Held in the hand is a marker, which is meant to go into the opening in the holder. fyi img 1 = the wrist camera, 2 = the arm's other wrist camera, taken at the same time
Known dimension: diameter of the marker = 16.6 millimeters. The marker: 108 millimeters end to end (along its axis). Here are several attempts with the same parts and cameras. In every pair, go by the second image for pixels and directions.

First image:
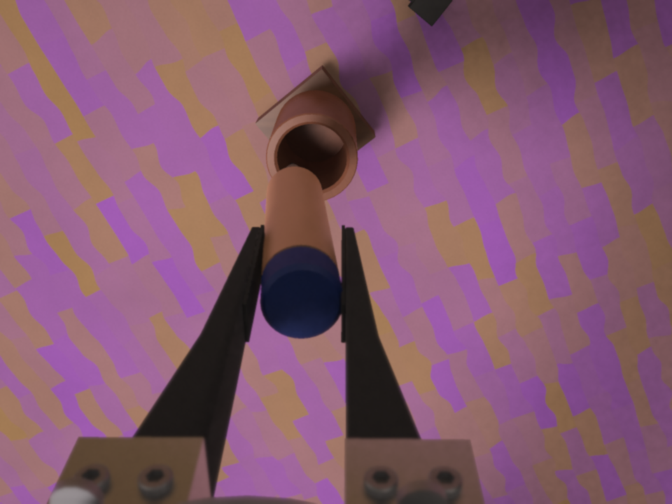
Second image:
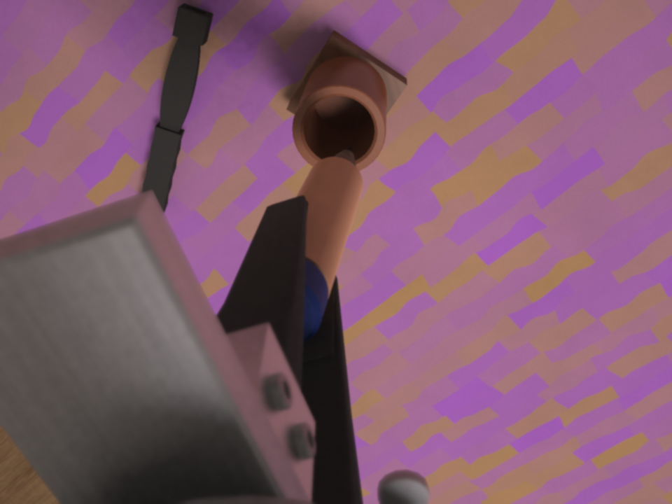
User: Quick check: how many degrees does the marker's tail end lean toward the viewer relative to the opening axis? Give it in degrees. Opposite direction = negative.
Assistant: 3
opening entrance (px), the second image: (338, 131)
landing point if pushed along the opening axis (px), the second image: (350, 148)

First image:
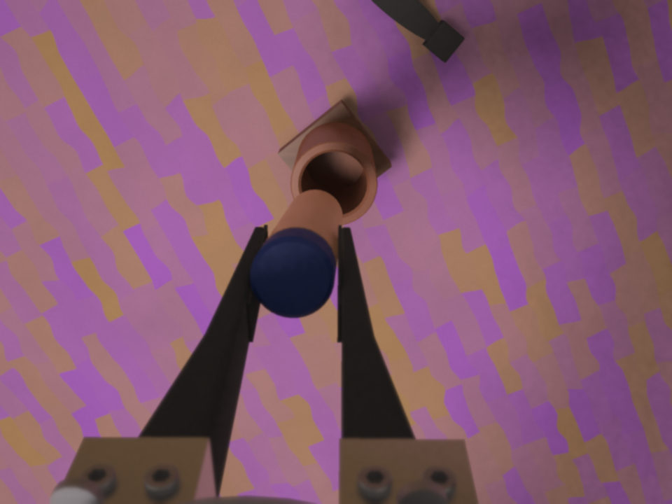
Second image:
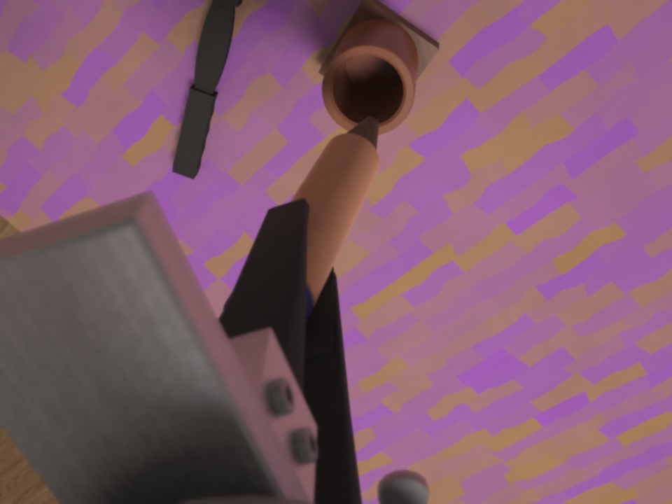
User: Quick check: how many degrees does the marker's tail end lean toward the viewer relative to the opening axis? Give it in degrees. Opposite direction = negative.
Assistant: -6
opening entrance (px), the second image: (367, 92)
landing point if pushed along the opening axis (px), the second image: (379, 102)

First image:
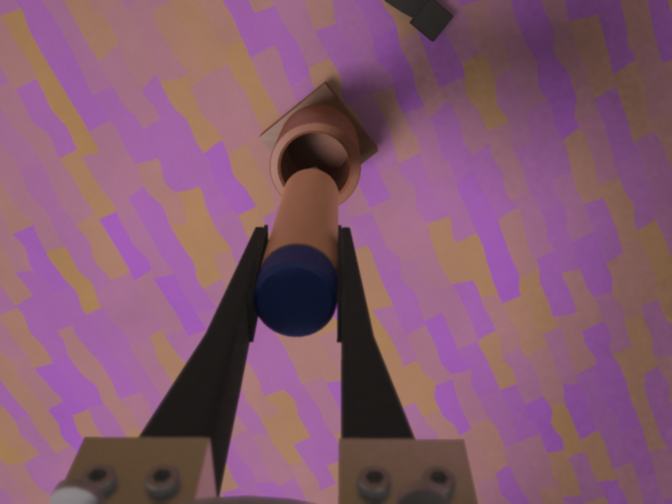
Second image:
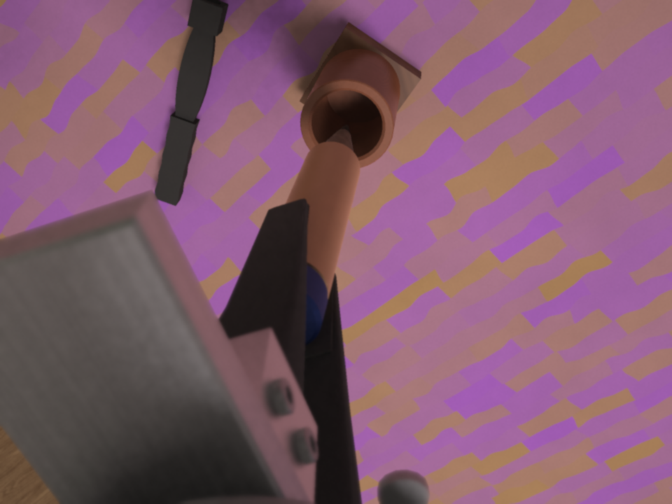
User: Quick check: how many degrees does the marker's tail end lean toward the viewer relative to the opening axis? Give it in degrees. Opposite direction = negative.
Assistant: 0
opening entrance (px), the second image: (346, 126)
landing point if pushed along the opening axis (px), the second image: (346, 126)

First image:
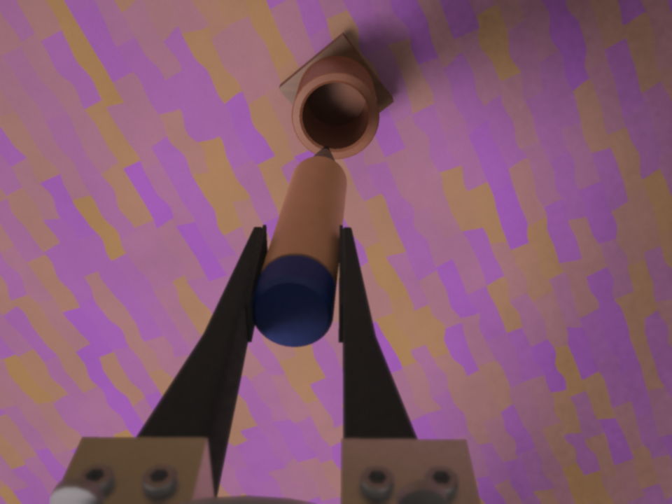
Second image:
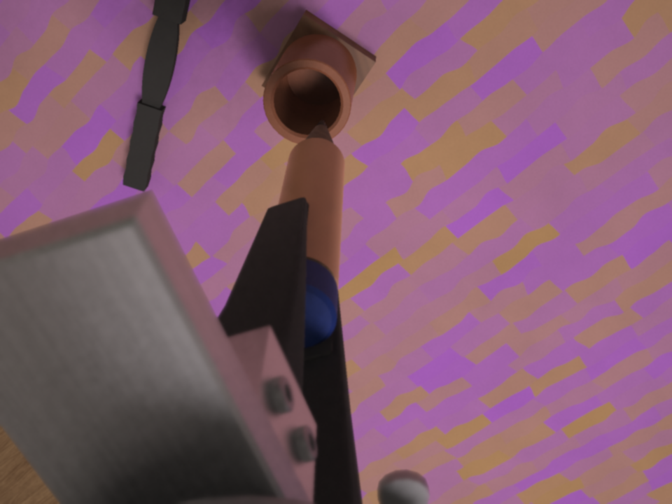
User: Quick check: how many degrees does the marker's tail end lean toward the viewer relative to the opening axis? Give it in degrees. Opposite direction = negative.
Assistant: -1
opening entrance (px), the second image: (306, 103)
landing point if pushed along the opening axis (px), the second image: (326, 106)
